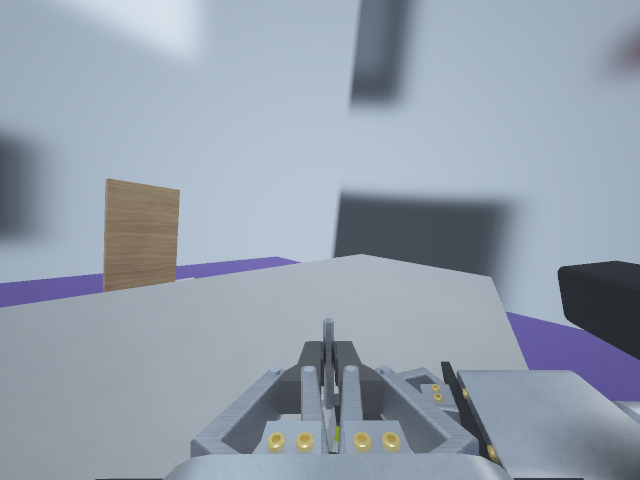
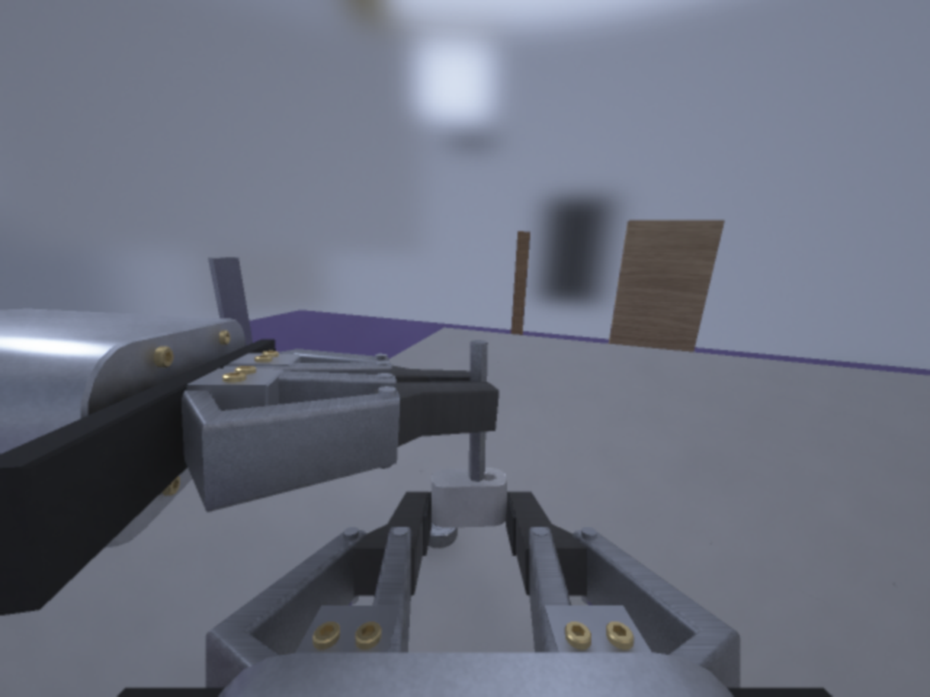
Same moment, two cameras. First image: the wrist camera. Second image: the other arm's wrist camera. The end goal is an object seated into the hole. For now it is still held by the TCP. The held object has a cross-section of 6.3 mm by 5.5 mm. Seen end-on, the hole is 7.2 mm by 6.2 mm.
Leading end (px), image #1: (329, 406)
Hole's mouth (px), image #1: (320, 403)
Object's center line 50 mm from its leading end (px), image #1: (328, 324)
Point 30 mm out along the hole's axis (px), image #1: (314, 356)
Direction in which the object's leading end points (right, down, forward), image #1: [0.01, 1.00, 0.06]
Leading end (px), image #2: (476, 478)
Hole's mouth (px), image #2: (487, 476)
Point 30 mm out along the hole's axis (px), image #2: (488, 403)
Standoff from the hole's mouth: 3 mm
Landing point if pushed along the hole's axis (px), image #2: (476, 484)
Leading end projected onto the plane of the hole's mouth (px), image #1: (329, 410)
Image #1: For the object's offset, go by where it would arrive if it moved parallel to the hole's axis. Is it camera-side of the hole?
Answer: Yes.
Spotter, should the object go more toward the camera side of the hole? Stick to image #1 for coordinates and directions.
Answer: No
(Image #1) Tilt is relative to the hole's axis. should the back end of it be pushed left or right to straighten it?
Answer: left
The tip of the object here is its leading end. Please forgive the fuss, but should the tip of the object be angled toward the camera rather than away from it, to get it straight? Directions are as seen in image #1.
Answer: Yes
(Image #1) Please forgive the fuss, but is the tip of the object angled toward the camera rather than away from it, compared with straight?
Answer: No
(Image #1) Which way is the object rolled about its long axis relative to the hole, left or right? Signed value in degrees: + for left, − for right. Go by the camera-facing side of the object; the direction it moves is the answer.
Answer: -12
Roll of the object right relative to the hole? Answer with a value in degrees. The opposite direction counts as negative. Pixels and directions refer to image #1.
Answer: 12
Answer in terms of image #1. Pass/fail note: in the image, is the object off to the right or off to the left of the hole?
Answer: Off to the right
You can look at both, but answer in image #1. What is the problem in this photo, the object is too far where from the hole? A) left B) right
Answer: B
